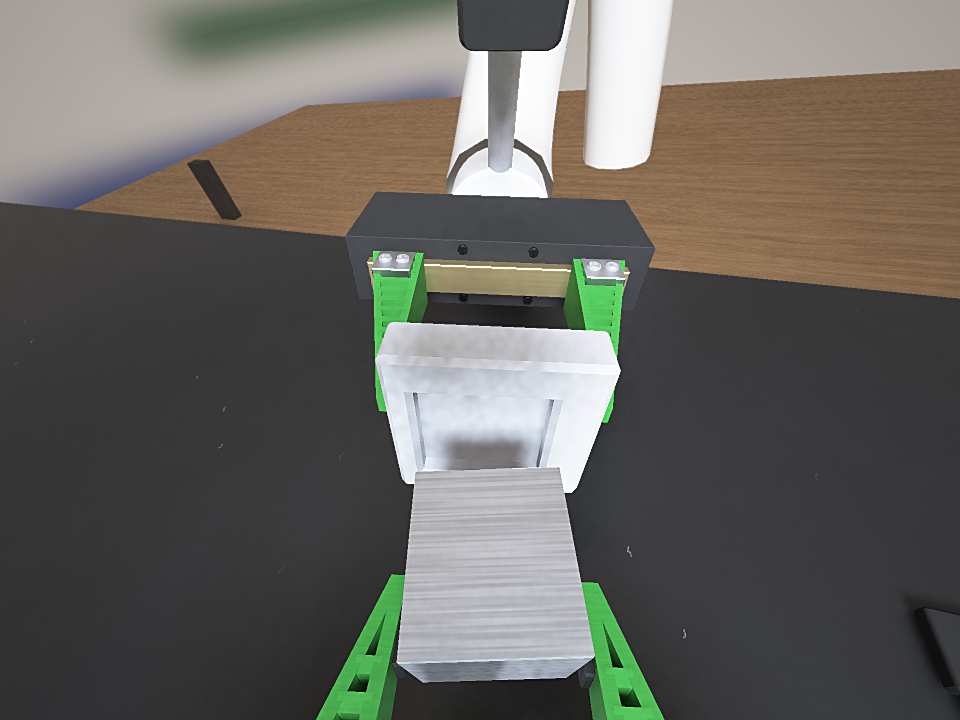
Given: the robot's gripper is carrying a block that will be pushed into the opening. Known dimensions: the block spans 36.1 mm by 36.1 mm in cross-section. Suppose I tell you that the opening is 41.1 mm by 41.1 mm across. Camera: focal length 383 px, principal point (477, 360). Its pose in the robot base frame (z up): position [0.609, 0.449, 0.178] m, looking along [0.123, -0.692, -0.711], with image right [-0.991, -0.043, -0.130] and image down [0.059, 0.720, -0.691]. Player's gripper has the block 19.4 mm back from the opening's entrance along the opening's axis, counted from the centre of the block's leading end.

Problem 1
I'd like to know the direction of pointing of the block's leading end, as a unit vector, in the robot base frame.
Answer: [0.07, -1.00, 0.00]
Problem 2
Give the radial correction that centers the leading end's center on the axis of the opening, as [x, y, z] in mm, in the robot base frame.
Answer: [2.7, 0.0, 0.1]
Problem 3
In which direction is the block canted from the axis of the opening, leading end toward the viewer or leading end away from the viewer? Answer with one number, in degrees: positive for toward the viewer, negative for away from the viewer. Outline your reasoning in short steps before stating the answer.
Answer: Leading end at (487, 499)
30 mm back along its center line: (493, 626)
If it were straight, that would be at (483, 624)
The difference has a component of 1.8 px away from the viewer
At about 1.15 px/mm, that's 1.8 / 1.15 = 1.6 mm
Its back end leans asin(1.6 / 30) = 3° that way, so its leading end points toward the viewer
=> 3
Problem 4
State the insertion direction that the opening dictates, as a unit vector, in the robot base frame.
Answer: [0.00, -1.00, -0.06]
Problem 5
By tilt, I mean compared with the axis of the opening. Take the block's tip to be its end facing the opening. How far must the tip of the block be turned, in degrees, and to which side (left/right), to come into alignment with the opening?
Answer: 4 degrees, right
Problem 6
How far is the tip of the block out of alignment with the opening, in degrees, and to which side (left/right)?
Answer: 4 degrees, left
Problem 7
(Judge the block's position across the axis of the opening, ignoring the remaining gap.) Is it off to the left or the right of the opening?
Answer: right
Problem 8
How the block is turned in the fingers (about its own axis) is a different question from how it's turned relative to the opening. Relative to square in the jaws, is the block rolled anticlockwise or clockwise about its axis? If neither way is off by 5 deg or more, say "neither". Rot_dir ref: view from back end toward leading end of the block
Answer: neither
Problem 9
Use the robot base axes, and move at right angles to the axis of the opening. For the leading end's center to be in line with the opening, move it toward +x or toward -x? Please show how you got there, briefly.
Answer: Move to the right ≈ -2.7 mm, along [-0.99, 0.01, -0.14]
Move away from the viewer ≈ 0.2 mm, along [0.14, 0.06, -0.99]
x: -2.7 × -0.99 + 0.2 × 0.14 = 2.7 mm
=> +x
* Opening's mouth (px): (481, 442)
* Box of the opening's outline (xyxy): [411, 397, 555, 479]
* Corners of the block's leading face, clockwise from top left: (415, 470), (559, 466), (544, 522), (431, 526)
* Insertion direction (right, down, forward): [0.05, -0.68, 0.73]
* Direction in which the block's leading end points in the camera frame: [-0.02, -0.72, 0.70]
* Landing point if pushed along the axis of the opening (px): (489, 442)
